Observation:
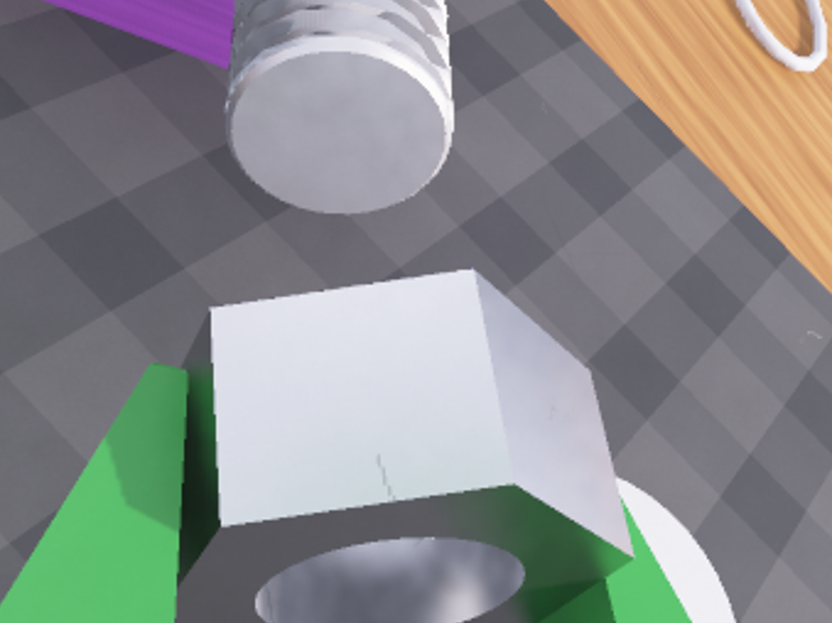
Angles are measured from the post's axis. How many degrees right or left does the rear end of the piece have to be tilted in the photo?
6° left.

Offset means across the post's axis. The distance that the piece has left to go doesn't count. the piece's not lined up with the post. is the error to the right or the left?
to the right

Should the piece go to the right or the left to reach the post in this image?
The left

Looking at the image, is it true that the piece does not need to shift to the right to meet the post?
Yes

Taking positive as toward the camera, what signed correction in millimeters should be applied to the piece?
+11.1 mm

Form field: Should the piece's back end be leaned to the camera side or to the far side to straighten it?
The back end should be leaned 3° to the camera side.

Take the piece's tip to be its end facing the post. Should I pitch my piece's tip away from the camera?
Yes.
